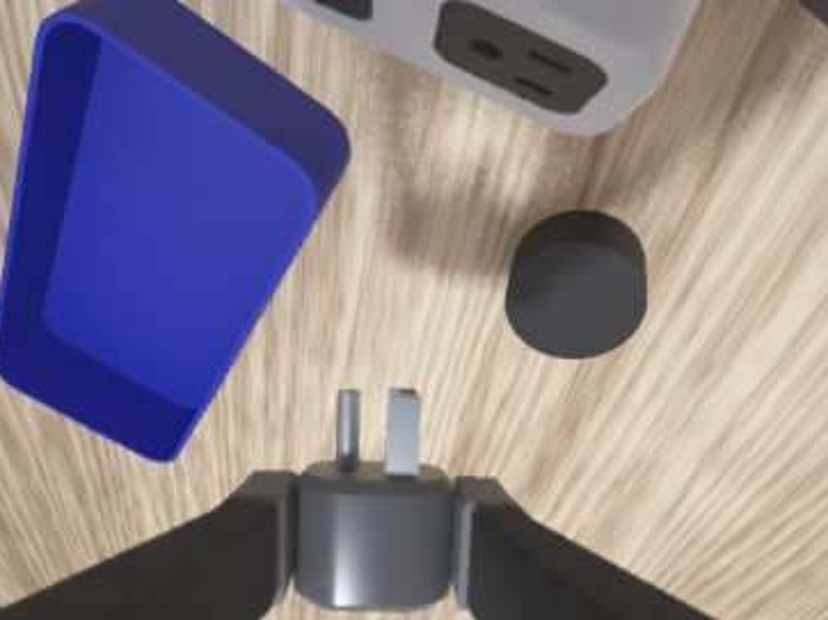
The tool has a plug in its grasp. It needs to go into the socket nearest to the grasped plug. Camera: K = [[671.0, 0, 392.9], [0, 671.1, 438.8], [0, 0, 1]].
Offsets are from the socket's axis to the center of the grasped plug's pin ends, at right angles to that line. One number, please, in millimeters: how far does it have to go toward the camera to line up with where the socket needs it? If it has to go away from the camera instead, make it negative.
+2 mm
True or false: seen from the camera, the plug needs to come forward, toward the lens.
True
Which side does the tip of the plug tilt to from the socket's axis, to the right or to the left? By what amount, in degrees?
left, 21°
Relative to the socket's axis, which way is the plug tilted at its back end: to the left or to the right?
right
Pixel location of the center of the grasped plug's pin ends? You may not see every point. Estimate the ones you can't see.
[378, 390]
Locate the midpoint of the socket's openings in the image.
[514, 63]
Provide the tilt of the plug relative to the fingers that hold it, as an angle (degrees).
90°
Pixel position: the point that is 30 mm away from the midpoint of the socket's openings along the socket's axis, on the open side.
[448, 222]
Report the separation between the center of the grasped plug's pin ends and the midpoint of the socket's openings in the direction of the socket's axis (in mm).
65 mm
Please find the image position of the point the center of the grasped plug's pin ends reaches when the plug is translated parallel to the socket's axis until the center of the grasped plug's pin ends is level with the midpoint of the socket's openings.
[512, 67]
